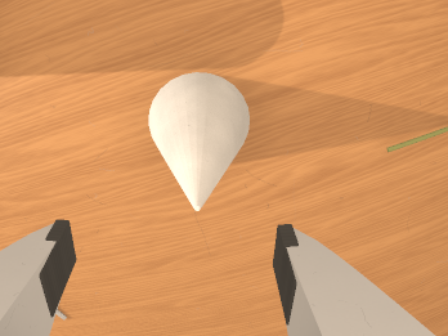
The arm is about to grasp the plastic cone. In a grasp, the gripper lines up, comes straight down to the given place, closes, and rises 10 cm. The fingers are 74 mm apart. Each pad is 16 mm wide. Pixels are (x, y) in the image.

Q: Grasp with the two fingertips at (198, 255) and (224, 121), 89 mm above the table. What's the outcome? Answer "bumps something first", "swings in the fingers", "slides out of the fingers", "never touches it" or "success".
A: success
